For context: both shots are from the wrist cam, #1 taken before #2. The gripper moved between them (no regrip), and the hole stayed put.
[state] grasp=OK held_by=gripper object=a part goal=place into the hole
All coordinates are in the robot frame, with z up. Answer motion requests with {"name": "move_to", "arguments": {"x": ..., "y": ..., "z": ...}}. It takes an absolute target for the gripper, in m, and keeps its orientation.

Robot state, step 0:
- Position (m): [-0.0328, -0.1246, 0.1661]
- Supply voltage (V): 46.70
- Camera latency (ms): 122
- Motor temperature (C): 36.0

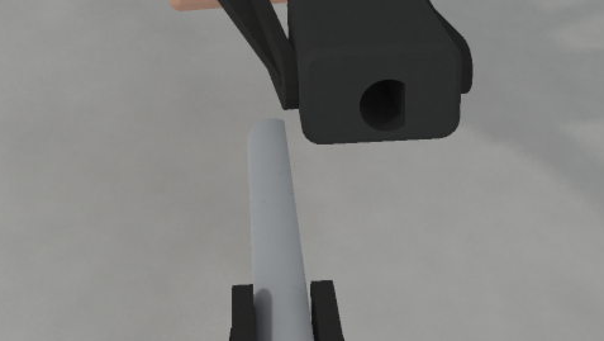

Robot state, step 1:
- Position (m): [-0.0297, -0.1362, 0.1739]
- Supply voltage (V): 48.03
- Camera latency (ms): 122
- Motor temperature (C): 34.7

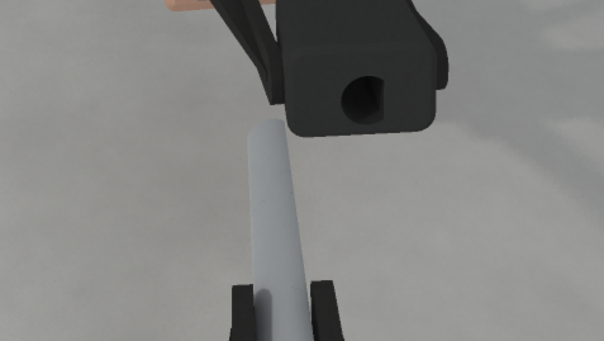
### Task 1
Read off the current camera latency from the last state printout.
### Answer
122 ms
